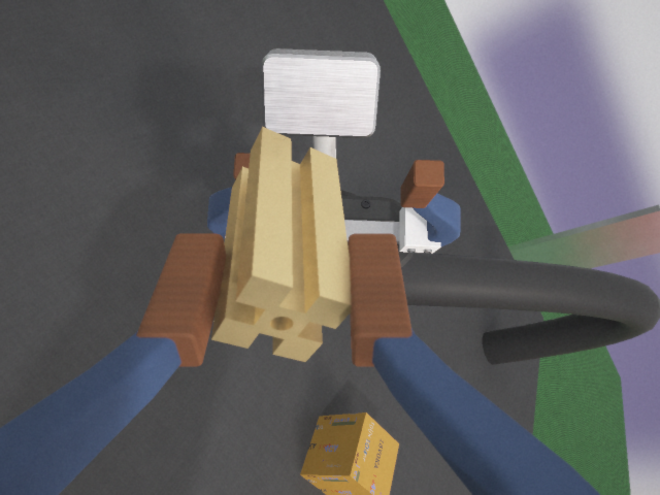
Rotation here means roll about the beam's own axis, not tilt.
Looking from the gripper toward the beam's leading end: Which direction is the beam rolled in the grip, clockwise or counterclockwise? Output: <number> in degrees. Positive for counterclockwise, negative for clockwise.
-29
